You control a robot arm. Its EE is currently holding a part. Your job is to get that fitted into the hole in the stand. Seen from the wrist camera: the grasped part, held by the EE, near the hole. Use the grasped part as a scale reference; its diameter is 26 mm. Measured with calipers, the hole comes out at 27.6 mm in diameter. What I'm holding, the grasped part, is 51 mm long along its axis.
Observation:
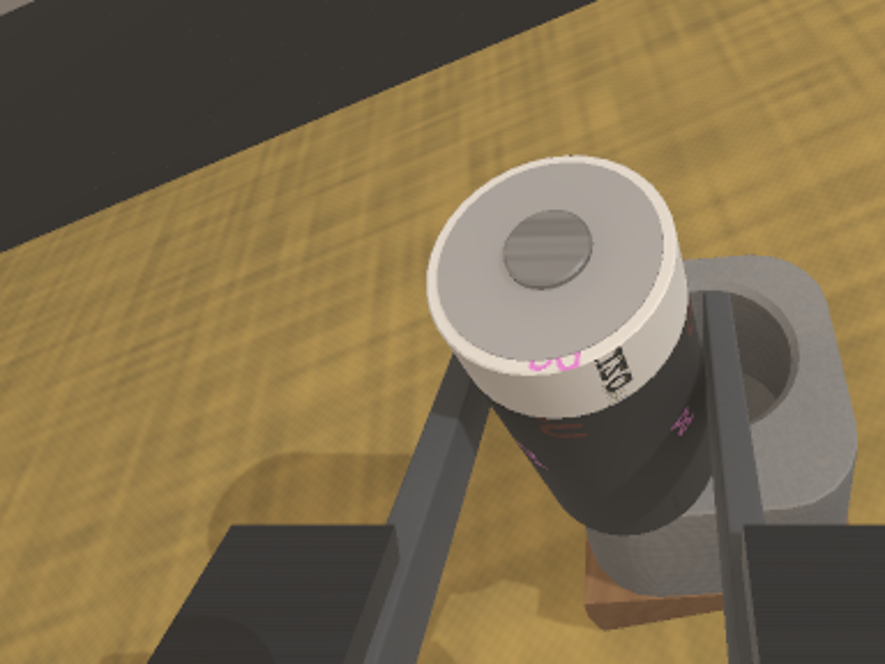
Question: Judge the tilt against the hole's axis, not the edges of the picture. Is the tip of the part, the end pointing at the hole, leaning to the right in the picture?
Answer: Yes
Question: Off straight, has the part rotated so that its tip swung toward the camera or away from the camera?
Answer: Away from the camera
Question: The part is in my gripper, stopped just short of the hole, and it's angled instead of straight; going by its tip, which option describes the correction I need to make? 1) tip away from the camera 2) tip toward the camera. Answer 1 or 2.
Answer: 2
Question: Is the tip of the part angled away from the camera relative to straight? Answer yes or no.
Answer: yes
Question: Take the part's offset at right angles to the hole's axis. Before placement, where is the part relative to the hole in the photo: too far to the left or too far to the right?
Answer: It's too far to the left.
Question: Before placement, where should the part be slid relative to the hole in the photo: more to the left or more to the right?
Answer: It should be slid more to the right.
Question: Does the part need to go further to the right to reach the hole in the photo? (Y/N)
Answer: Y
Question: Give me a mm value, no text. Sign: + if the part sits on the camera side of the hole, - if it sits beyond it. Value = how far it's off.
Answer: 17.9
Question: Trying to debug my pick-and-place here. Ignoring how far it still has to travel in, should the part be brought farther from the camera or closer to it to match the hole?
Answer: Farther
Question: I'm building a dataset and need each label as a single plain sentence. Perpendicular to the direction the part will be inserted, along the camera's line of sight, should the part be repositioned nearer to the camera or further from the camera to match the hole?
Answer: It should be repositioned further from the camera.
